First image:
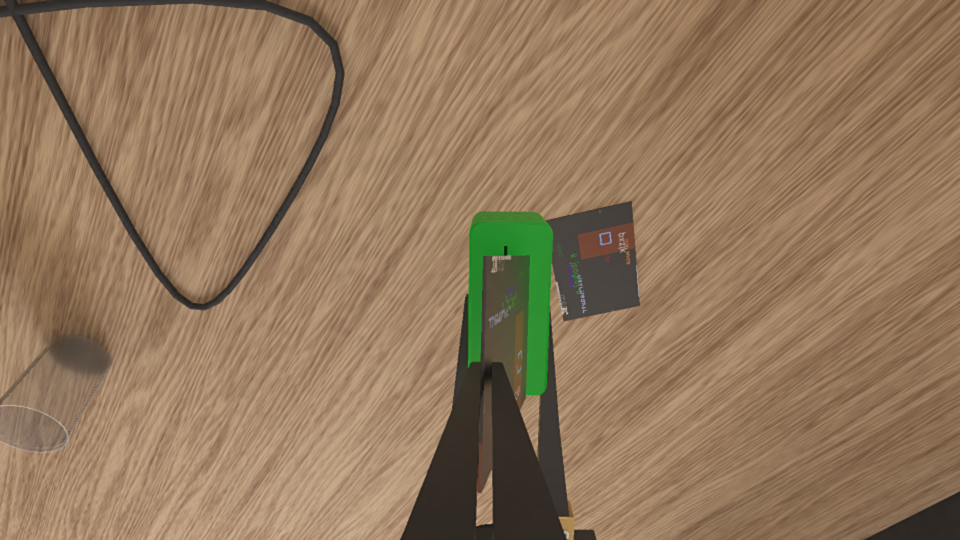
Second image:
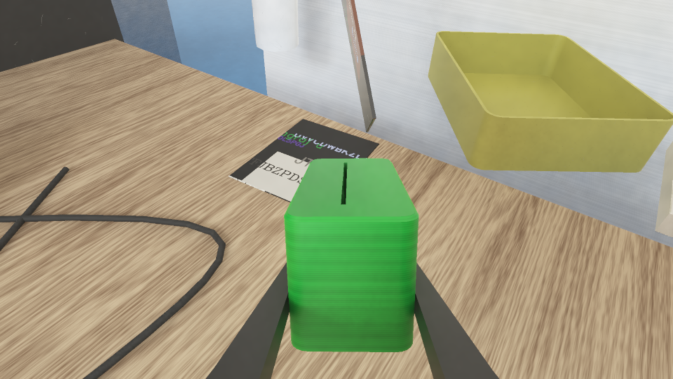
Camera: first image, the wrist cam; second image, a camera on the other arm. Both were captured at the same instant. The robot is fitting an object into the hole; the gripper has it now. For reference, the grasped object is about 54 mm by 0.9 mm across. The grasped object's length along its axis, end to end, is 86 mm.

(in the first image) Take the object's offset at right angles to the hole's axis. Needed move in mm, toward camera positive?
2.1 mm

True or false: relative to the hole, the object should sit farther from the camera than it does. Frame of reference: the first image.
False

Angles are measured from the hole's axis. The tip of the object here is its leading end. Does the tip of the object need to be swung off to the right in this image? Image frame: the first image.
No.

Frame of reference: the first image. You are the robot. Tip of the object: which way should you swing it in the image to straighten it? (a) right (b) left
b

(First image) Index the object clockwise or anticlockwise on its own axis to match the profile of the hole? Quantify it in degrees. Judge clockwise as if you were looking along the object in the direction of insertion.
0 degrees

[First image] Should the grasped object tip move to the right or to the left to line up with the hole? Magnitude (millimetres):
7.8 mm left

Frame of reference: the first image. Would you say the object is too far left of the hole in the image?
No

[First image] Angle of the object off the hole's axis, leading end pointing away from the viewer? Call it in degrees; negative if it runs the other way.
12

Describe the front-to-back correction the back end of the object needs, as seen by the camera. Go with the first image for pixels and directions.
Leaning away from the camera
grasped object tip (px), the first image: [526, 326]
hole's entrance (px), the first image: [504, 311]
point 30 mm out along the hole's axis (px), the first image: [506, 336]
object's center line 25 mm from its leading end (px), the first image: [518, 336]
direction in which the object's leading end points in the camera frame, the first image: [0.20, -0.05, 0.98]
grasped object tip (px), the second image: [370, 127]
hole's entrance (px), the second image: [344, 179]
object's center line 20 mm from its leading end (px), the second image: [358, 62]
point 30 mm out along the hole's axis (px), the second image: [343, 83]
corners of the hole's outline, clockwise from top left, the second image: [344, 163], [347, 163], [345, 203], [340, 203]
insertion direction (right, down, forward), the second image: [0.02, 0.96, 0.28]
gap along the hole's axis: 16.8 mm
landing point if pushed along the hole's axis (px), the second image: [369, 179]
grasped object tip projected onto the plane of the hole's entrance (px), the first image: [524, 313]

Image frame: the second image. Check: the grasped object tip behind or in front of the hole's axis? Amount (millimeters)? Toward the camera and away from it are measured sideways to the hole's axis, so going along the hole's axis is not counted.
0.6 mm in front
